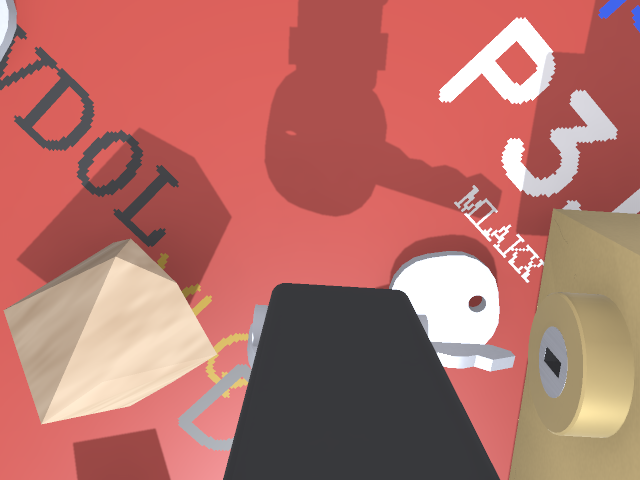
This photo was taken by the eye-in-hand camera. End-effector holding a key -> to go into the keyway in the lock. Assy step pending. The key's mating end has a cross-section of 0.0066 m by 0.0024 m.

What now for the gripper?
Tilt the key's back end 10 degrees farther from the camera, pivoting on its leading end. Roll it 2 degrees counterclockwise, as seen from its back end. Shift the key 8.3 mm closer to the camera. Then slide it straight in.
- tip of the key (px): (511, 359)
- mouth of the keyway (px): (552, 361)
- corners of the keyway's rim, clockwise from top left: (546, 345), (561, 363), (558, 378), (544, 360)
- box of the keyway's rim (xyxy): [544, 345, 561, 378]
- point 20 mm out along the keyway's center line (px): (441, 355)
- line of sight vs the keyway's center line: 68 degrees
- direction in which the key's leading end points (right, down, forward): [0.98, 0.08, 0.19]
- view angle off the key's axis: 61 degrees
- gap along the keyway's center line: 4.6 mm
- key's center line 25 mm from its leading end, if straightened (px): (381, 351)
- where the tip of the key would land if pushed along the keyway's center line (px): (535, 360)
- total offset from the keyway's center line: 8.3 mm
